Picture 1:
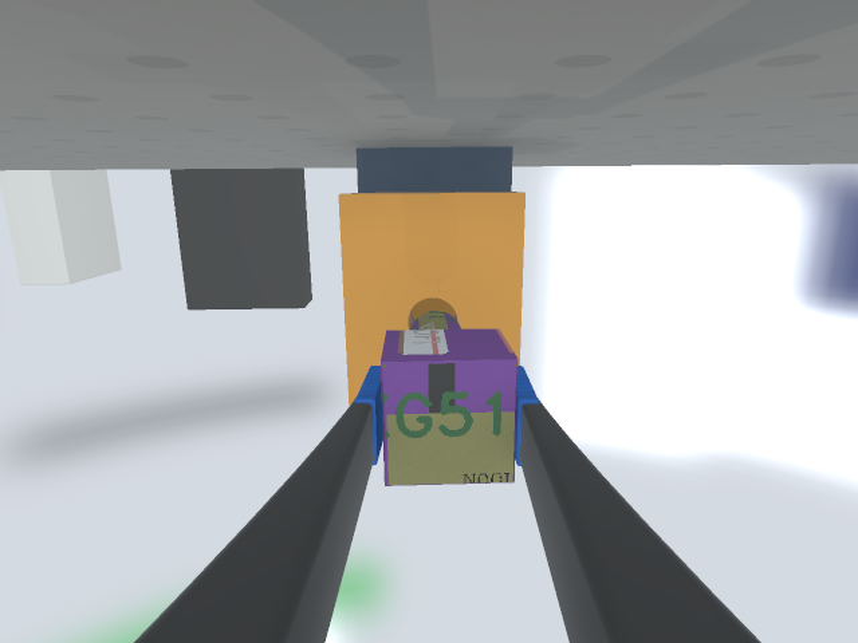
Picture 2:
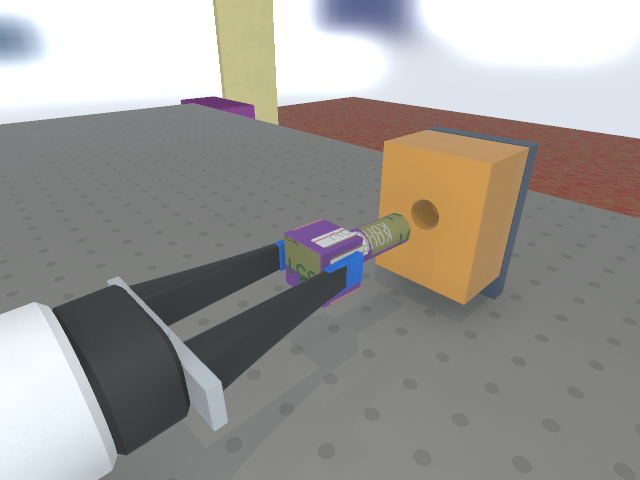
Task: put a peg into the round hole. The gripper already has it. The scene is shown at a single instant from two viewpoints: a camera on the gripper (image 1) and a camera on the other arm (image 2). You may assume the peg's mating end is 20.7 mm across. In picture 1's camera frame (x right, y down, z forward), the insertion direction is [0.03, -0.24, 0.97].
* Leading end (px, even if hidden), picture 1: (435, 335)
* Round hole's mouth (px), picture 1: (432, 322)
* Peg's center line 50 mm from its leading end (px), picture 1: (442, 379)
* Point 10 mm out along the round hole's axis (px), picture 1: (432, 328)
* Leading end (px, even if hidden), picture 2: (399, 227)
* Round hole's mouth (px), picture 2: (424, 214)
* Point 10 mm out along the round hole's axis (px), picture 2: (416, 219)
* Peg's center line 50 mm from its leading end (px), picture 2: (344, 251)
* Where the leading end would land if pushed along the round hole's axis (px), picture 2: (422, 216)
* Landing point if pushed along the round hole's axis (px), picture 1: (436, 318)
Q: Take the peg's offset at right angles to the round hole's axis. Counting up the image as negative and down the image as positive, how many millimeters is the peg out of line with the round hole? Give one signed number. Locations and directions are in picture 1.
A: -1.5 mm
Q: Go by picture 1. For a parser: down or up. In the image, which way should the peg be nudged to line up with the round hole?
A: down
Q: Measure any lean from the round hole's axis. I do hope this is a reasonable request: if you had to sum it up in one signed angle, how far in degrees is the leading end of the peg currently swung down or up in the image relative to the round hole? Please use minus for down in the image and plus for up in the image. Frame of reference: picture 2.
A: -2°
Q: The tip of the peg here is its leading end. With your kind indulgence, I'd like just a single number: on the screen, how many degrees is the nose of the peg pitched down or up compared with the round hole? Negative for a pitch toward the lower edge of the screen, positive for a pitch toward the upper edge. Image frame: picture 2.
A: -2°
